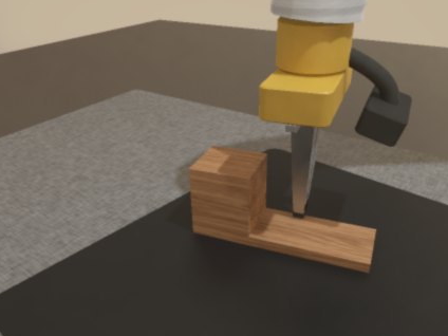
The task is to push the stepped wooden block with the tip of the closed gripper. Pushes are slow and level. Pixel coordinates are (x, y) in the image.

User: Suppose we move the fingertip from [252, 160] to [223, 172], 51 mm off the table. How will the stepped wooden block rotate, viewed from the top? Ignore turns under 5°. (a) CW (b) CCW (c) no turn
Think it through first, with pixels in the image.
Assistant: In the image, it goes mostly left.
The center of mass is at [245, 202]. Projected to the push's height, it's at [245, 182].
The push's line passes above the center of mass.
Pushing left, above the center of mass, turns it counterclockwise.
Answer: b
